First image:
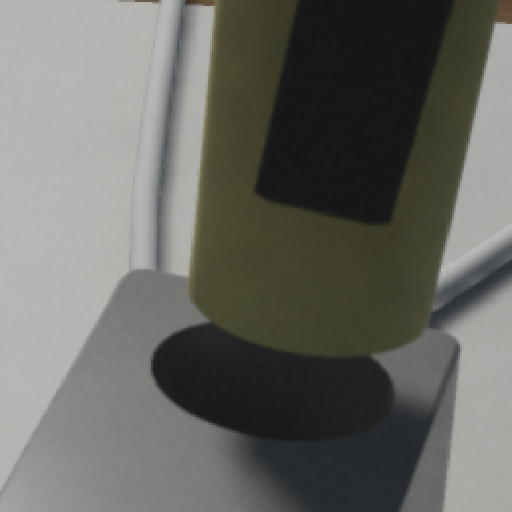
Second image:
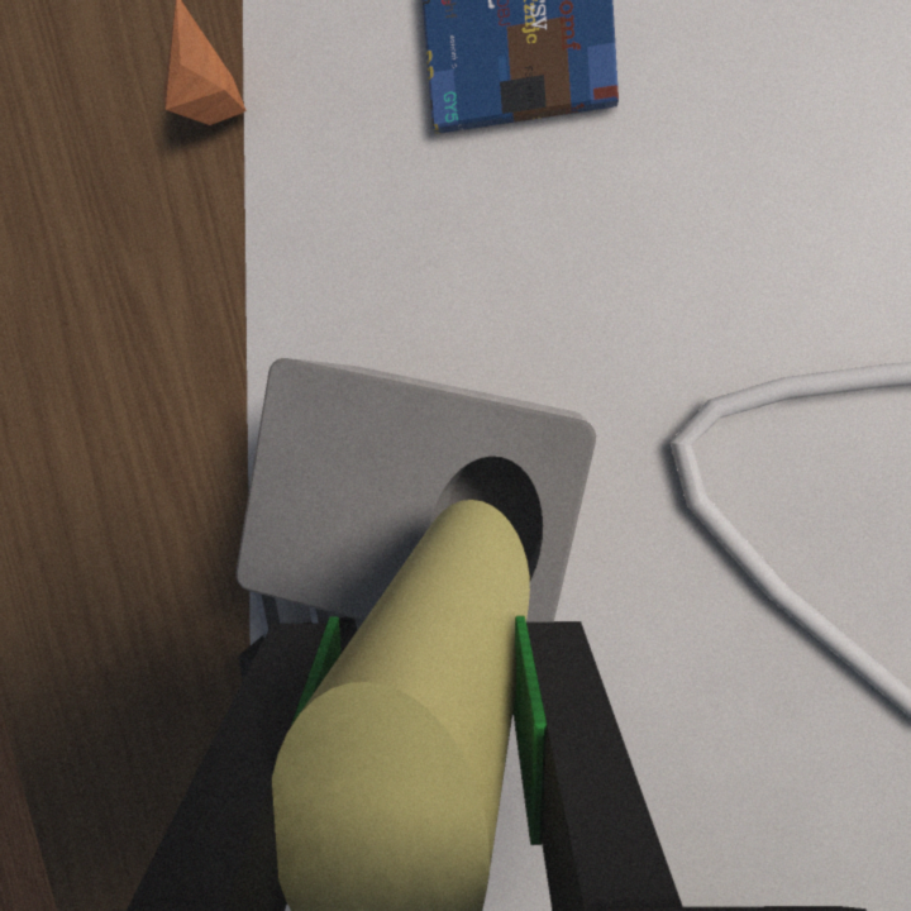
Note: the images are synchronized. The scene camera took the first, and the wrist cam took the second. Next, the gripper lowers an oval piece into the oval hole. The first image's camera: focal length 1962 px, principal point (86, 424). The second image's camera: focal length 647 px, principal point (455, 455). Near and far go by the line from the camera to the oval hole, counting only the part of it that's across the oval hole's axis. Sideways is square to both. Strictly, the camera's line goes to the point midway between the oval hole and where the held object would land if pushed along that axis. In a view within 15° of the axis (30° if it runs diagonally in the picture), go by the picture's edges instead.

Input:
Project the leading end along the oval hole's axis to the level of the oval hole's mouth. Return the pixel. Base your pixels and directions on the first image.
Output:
(306, 382)

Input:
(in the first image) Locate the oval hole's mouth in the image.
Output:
(271, 378)

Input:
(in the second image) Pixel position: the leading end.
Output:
(472, 586)

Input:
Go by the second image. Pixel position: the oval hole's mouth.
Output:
(483, 540)

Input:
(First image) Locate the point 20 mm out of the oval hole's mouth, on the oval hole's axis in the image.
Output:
(272, 251)

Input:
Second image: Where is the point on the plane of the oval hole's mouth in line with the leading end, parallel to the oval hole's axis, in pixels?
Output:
(481, 564)

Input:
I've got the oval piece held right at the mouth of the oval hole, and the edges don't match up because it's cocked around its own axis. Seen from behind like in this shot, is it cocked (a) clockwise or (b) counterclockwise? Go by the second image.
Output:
b

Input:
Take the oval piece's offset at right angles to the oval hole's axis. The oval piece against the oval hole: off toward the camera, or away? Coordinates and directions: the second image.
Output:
away

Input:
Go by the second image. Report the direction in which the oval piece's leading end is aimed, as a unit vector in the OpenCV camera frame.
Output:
[0.17, -0.19, 0.97]

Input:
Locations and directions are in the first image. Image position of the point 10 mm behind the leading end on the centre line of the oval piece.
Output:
(318, 235)

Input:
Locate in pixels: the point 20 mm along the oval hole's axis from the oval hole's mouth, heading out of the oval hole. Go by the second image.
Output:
(468, 572)

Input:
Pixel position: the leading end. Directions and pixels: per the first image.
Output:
(308, 300)

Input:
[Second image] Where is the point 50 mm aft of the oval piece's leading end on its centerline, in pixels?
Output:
(384, 821)

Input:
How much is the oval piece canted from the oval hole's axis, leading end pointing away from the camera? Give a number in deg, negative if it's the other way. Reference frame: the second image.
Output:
-5

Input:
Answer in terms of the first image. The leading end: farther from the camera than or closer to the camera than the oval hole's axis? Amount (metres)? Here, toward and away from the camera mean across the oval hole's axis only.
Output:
Closer, 0.0007 m

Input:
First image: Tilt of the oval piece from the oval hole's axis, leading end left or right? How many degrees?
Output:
Left, 5 degrees

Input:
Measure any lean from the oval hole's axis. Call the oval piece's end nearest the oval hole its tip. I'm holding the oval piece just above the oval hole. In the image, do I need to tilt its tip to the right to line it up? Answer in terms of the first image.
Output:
Yes
